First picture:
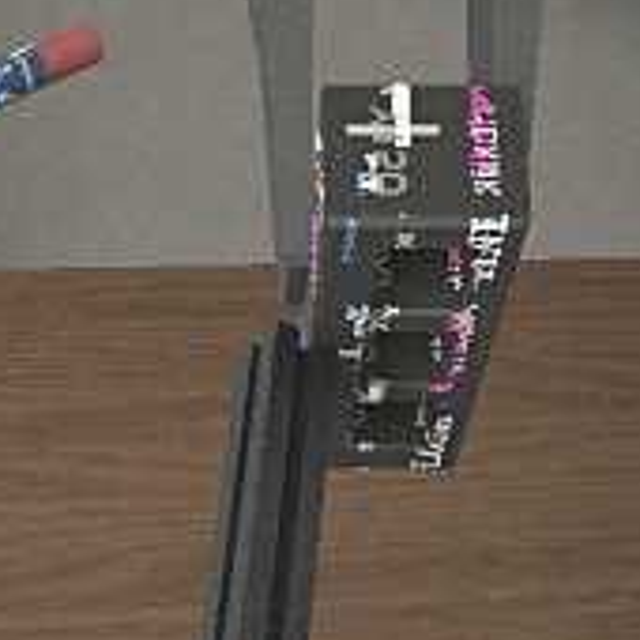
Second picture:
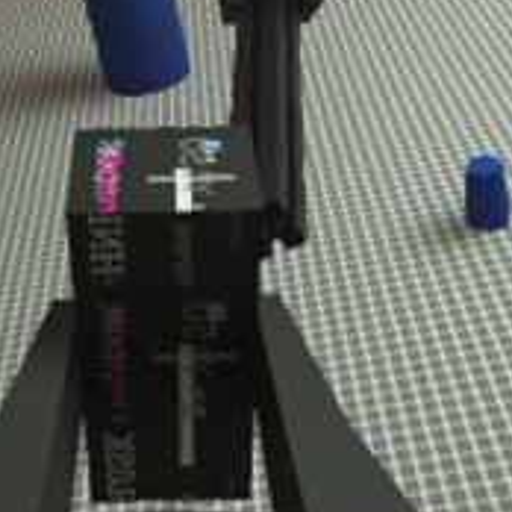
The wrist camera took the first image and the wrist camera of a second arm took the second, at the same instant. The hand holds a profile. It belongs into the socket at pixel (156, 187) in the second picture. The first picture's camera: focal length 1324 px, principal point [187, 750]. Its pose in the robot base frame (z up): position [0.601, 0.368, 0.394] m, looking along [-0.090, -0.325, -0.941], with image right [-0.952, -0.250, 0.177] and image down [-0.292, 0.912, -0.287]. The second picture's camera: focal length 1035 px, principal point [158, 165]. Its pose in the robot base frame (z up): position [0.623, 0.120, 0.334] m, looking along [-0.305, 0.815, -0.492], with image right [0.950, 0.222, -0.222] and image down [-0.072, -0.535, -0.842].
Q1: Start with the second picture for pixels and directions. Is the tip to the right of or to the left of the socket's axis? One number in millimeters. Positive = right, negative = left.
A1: +16.3

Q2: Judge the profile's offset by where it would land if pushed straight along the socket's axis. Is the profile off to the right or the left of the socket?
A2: It's off to the right.
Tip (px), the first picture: [288, 352]
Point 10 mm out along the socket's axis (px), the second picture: [155, 152]
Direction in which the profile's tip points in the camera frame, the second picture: [-0.09, 0.57, -0.81]

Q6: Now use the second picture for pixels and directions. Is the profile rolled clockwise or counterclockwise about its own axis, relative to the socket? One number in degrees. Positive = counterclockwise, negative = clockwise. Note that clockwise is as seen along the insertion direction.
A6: -31.3
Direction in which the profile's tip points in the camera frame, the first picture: [0.12, -0.92, 0.37]
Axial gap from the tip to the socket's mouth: 2.6 mm
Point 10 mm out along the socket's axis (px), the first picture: [426, 346]
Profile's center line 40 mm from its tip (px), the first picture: [258, 606]
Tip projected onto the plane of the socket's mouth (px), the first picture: [288, 337]
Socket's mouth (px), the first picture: [423, 283]

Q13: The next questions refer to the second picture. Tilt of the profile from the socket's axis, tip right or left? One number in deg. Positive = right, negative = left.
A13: -6.1

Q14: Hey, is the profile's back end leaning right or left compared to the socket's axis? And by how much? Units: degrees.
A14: Right, 6.1°

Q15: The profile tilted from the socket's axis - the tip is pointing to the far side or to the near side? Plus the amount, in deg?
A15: Far side, 1.4°

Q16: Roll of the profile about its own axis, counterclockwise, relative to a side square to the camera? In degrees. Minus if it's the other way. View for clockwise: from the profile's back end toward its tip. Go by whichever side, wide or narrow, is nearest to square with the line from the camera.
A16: -30.0
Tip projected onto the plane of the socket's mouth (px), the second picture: [266, 242]
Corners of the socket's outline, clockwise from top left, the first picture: [383, 251], [477, 251], [461, 312], [373, 312]
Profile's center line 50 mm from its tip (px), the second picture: [267, 76]
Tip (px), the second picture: [265, 232]

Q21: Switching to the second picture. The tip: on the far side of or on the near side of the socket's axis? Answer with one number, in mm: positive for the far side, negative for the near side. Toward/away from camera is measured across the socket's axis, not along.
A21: +12.5

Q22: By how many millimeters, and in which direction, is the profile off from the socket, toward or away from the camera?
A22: 12.5 mm away from the camera
